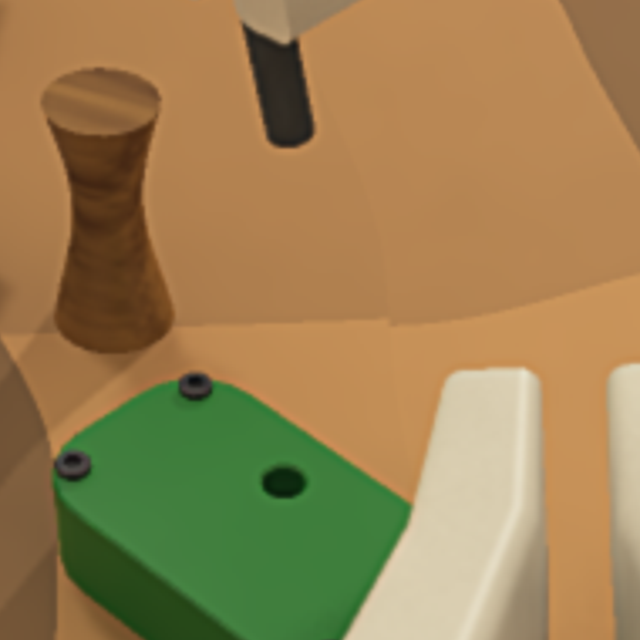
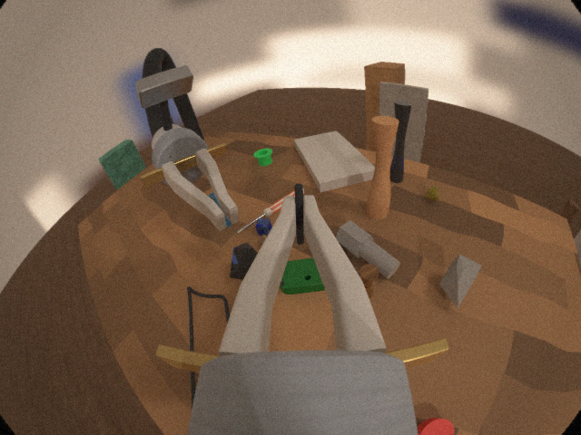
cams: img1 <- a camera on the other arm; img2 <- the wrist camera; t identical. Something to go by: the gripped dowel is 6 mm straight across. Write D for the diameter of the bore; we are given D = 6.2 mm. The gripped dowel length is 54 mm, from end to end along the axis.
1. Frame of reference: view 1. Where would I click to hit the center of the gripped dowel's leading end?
(291, 135)

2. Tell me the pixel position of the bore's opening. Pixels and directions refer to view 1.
(283, 481)

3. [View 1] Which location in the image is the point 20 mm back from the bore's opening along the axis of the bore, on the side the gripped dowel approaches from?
(286, 376)

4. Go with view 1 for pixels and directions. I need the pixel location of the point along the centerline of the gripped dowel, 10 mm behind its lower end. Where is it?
(276, 65)

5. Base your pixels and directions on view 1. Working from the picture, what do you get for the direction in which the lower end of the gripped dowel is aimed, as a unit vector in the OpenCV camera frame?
[0.09, 0.67, 0.74]

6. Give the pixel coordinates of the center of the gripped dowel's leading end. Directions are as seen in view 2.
(300, 242)

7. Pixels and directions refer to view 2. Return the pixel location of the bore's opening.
(307, 277)

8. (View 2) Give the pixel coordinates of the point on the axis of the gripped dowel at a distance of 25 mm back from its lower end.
(299, 218)

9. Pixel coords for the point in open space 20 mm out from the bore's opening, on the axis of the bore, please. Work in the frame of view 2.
(305, 267)

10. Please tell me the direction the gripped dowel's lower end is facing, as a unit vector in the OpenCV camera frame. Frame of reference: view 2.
[0.05, 0.83, 0.56]

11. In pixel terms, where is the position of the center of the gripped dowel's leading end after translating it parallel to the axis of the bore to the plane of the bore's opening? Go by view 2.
(307, 277)

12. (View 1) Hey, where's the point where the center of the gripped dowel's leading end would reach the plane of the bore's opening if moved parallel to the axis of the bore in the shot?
(283, 481)

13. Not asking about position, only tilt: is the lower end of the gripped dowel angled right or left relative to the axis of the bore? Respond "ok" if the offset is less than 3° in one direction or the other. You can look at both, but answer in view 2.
left

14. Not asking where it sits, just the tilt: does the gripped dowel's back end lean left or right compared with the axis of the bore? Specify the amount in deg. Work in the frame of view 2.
7° right

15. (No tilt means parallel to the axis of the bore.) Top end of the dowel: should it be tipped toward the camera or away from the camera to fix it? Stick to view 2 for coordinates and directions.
toward

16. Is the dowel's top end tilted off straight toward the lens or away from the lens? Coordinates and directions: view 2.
Away from the lens, 8 degrees.

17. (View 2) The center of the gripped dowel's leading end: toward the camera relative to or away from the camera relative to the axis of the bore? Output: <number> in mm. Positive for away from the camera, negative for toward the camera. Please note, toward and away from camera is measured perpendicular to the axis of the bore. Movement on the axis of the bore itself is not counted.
0.1

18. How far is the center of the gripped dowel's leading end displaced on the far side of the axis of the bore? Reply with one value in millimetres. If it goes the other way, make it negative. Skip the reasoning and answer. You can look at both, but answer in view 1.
-0.1

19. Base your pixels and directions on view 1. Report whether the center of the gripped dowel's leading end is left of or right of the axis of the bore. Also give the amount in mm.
0.1 mm left
